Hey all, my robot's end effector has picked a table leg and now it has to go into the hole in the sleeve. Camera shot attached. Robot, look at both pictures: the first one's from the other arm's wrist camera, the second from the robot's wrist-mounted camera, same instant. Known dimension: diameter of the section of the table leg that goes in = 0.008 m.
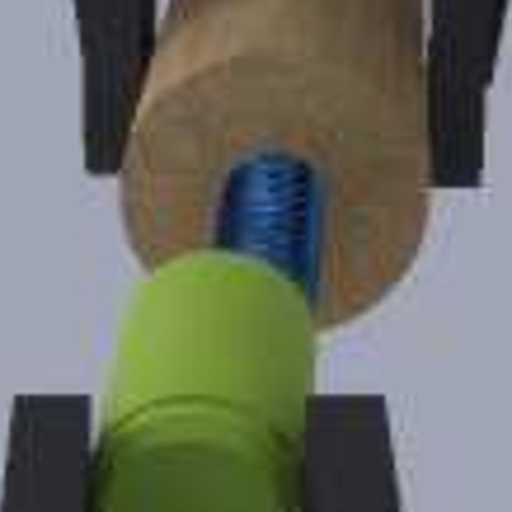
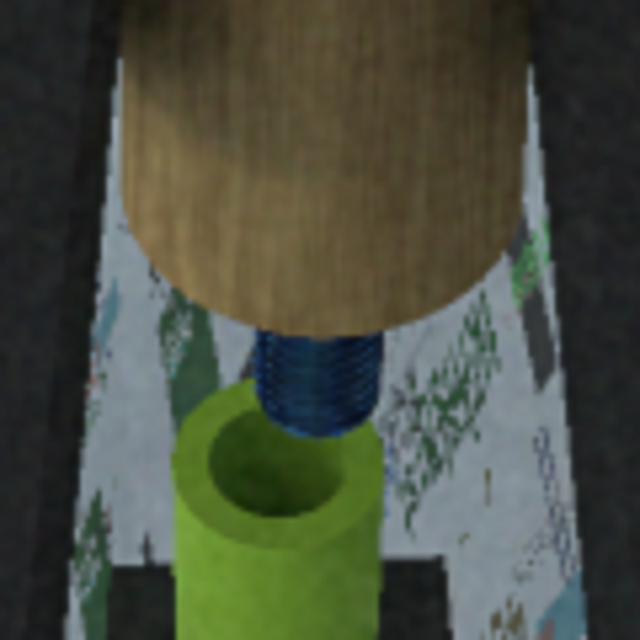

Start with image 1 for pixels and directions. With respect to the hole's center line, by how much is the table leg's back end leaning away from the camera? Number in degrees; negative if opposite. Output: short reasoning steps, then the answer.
Tip at (259, 313)
50 mm back along its center line: (292, 50)
If it were straight, that would be at (292, 50)
The difference has a component of 0.0 px toward the camera
At about 11.3 px/mm, that's 0.0 / 11.3 = 0.0 mm
Its back end leans asin(0.0 / 50) = 0° that way
Final answer: 0
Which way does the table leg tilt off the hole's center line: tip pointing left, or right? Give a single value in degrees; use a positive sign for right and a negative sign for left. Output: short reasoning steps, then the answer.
Tip at (259, 313)
50 mm back along its center line: (292, 50)
If it were straight, that would be at (292, 50)
The difference has a component of 0.0 px right
At about 12.04 px/mm, that's 0.0 / 12.04 = 0.0 mm
Its back end leans asin(0.0 / 50) = 0° that way
Final answer: 0
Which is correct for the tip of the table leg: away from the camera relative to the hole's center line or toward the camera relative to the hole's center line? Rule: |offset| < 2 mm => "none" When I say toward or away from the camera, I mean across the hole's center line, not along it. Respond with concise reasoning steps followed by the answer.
Image 1: tip at (259, 313), hole at (218, 340)
Image 2: tip at (318, 390), hole at (278, 461)
Let g be the gap along the axis, d the offset away from image 1's camera, and s the offset to the right in image 1
s ≈ 2.5 mm
In image 1 it looks 2.3 mm out along the axis: 0.45 g - 0.89 d + 0.01 s = 2.3
In image 2 it looks 4.3 mm out along the axis: 0.6 g + 0.8 d + 0.08 s = 4.3
Solving: g = 6.1 mm, d = 0.5 mm
Final answer: none
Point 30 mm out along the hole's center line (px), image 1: (244, 164)
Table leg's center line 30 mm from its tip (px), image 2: (324, 57)
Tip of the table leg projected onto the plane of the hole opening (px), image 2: (317, 450)
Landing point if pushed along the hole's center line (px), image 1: (254, 353)
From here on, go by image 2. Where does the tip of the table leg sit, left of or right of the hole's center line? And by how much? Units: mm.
Right, 2.4 mm
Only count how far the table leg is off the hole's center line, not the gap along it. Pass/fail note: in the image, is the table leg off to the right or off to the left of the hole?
Off to the right
